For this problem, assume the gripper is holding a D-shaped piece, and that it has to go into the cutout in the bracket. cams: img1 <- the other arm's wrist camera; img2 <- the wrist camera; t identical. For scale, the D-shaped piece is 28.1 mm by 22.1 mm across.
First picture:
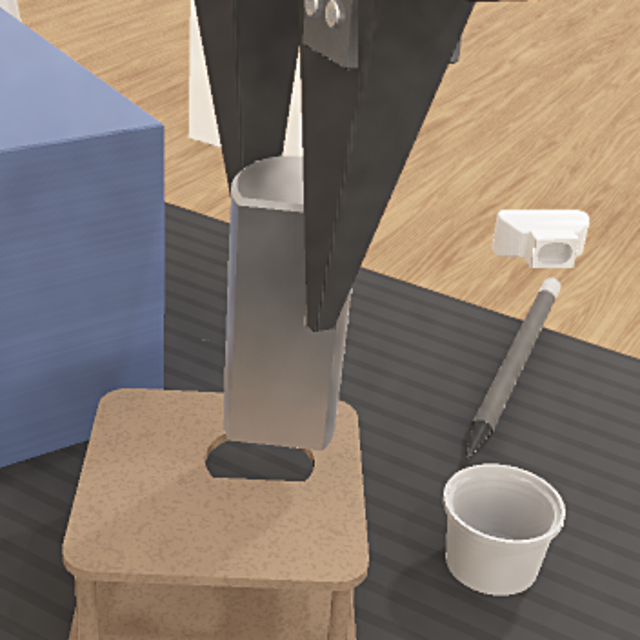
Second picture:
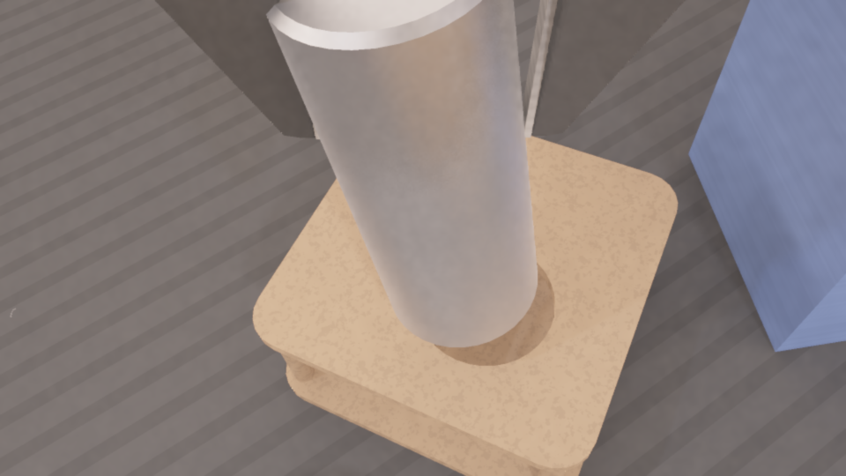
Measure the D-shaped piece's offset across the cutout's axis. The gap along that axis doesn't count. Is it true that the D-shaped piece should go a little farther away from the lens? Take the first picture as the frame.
Yes
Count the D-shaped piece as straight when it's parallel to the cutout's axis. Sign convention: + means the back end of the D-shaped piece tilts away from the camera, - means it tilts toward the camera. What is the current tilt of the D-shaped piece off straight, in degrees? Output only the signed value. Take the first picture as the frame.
-7
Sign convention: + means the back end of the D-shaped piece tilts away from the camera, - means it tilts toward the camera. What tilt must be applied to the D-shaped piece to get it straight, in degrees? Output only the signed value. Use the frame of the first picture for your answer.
+7
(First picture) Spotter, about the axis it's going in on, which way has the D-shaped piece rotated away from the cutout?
Clockwise
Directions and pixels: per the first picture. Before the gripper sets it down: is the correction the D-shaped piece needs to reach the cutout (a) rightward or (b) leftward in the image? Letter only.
b
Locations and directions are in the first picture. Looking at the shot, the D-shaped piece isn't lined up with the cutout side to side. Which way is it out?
Right
